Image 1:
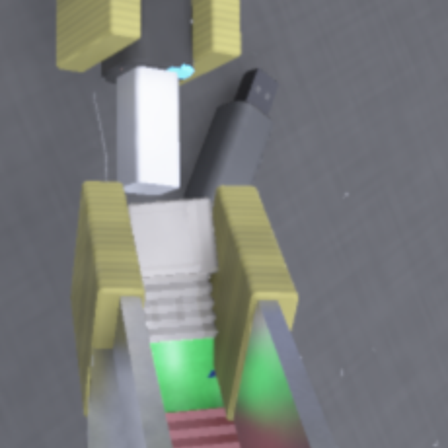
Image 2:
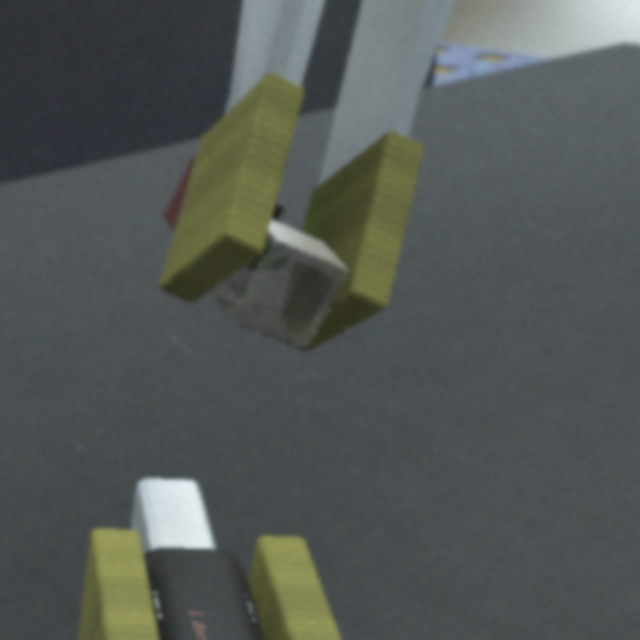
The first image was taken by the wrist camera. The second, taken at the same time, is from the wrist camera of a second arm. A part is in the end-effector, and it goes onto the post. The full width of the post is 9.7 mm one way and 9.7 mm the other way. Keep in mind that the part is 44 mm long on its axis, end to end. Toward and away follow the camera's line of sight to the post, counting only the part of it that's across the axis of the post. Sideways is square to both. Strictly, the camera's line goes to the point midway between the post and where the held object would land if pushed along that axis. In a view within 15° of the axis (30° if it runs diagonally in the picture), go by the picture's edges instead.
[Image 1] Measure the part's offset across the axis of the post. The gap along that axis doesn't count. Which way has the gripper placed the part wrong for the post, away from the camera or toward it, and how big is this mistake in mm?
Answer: Toward the camera, 35 mm.
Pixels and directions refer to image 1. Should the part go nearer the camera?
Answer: No
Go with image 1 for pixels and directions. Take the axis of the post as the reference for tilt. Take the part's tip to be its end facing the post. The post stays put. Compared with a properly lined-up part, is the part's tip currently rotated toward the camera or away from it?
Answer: The tip is rotated 4° toward the camera.
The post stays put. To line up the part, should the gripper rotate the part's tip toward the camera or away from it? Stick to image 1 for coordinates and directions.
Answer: Rotate the tip 4° away from the camera.
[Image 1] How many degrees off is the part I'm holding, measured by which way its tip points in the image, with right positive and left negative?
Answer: -6°
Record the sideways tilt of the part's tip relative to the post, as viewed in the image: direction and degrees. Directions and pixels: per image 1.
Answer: Left, 6°
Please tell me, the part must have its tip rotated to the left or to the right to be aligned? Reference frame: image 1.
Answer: To the right.
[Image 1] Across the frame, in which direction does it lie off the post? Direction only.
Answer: right
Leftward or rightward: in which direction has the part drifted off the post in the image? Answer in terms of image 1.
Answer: Rightward
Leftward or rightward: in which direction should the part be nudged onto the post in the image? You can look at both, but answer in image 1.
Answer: Leftward
